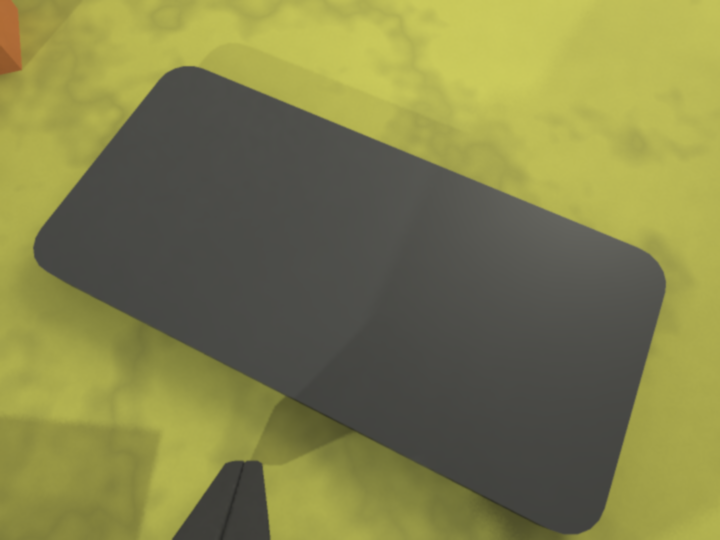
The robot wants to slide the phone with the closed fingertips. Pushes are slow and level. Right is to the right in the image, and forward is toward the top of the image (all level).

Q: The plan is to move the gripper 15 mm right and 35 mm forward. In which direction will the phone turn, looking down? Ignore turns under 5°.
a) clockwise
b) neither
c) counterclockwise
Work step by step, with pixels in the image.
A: The push goes from (246, 471) to (318, 318).
In the image, it goes mostly up.
The center of mass is at (347, 266).
The push's line passes through the center of mass.
Pushing up, through the center of mass, slides it with almost no turn.
Answer: b

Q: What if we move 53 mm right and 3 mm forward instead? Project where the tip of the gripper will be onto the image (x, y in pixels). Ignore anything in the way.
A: (488, 457)
